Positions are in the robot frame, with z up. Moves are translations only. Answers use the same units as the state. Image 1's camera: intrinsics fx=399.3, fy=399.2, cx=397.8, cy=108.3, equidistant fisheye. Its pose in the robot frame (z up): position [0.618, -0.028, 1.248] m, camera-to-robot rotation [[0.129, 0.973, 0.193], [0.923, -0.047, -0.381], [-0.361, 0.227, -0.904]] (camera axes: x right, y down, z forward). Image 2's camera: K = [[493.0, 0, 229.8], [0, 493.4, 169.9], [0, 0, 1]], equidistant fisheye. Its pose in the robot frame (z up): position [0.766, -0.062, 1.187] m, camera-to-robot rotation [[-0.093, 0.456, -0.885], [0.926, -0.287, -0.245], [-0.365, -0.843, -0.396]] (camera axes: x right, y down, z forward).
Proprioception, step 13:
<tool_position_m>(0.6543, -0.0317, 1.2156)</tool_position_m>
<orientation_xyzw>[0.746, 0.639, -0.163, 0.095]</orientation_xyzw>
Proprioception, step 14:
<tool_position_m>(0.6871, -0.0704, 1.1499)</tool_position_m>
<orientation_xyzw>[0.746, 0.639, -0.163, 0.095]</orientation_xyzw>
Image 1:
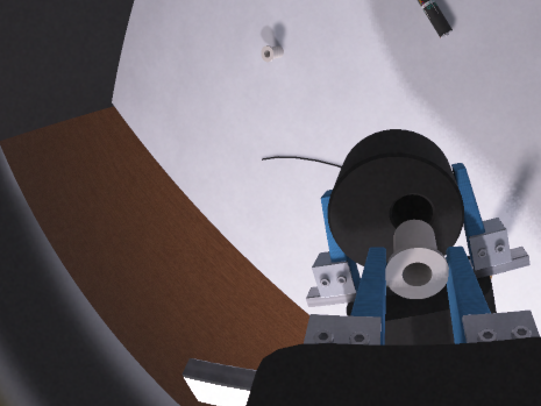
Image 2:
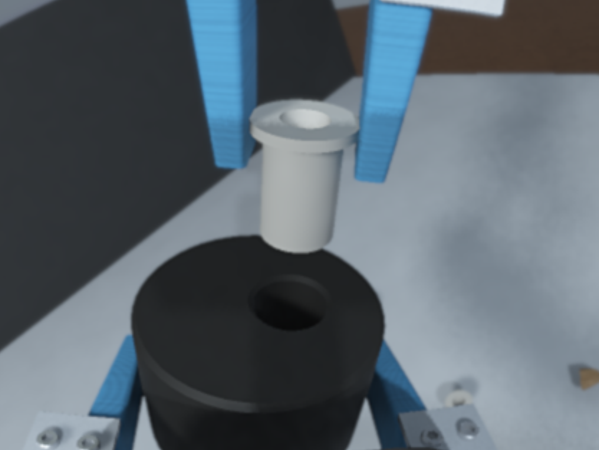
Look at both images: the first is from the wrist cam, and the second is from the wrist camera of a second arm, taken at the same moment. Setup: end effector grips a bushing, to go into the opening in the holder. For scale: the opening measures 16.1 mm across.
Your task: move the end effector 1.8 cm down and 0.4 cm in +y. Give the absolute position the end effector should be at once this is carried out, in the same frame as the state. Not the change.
(0.6871, -0.0664, 1.1319)
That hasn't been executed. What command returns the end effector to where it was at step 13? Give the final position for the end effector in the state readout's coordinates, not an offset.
(0.6543, -0.0317, 1.2156)
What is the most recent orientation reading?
[0.746, 0.639, -0.163, 0.095]
